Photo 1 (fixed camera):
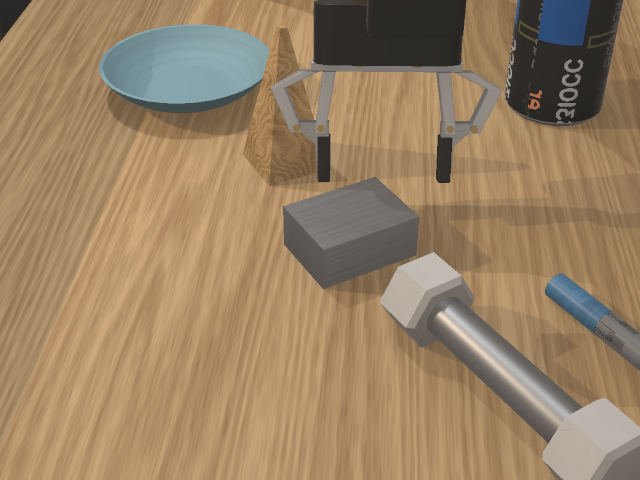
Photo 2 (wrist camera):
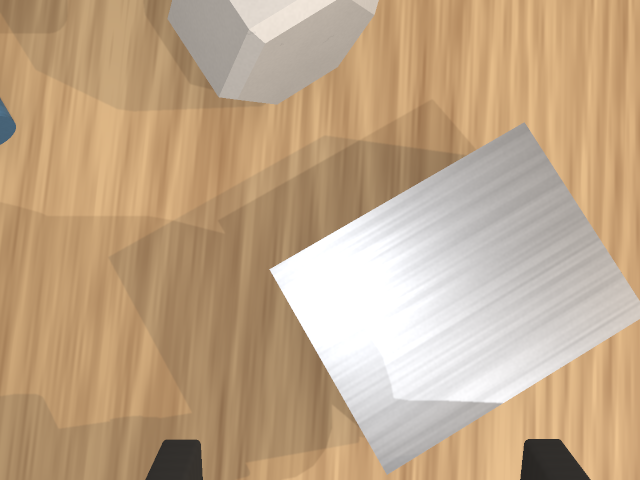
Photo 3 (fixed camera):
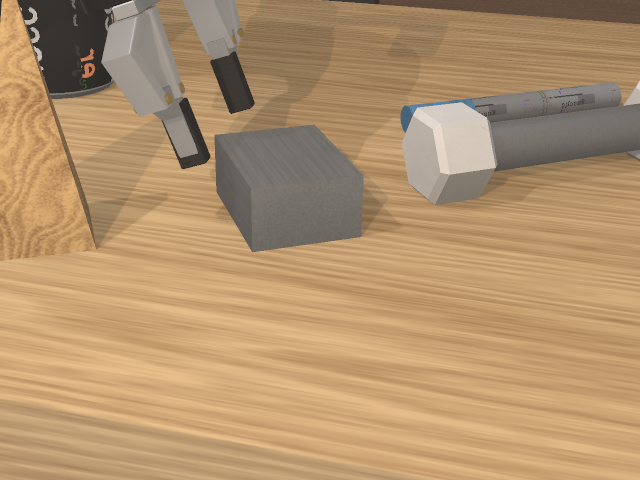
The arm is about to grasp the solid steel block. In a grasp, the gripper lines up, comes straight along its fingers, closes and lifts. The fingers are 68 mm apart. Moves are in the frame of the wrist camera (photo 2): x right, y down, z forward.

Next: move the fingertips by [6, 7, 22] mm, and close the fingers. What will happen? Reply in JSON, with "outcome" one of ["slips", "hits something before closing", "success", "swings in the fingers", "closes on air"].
{"outcome": "slips"}
